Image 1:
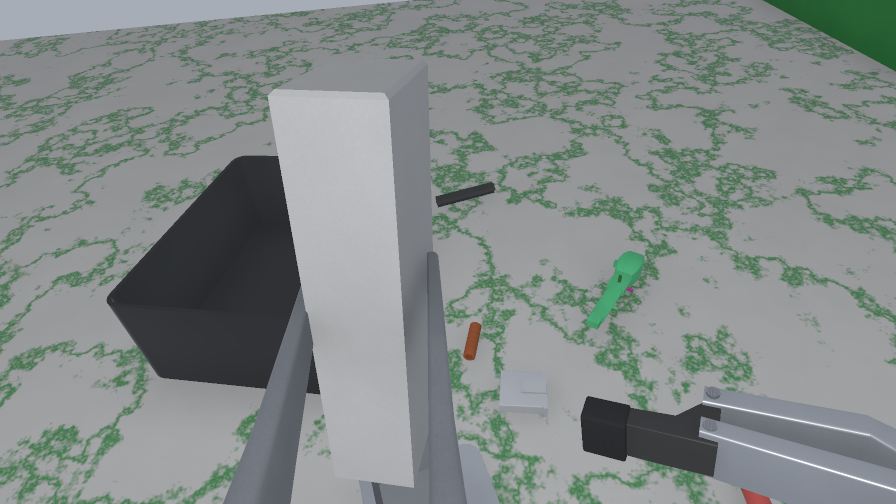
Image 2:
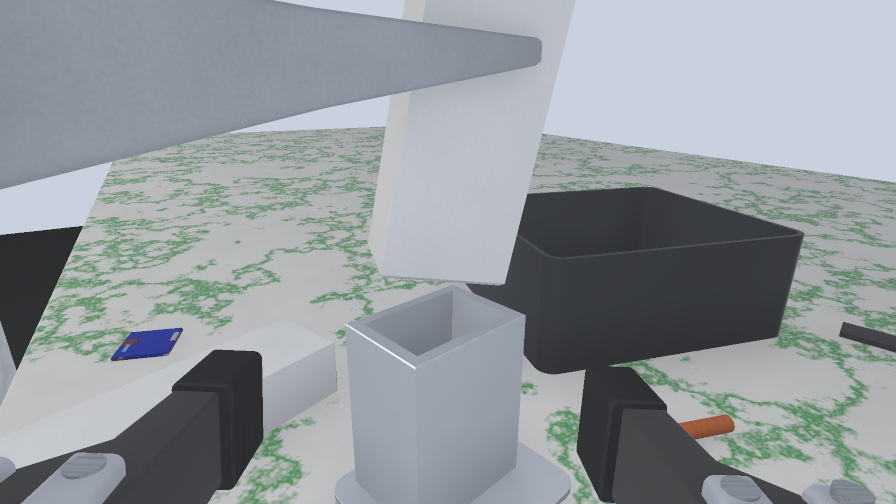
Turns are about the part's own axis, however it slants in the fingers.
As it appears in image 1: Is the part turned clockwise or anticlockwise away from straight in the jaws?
Clockwise
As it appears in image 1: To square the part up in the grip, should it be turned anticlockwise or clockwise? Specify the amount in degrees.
Anticlockwise, 11.8°
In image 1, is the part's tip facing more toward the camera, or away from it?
Away
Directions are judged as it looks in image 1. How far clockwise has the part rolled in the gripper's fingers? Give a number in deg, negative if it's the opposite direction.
+11.8
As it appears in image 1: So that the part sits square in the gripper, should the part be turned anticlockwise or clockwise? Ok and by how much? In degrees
Anticlockwise, 11.8°
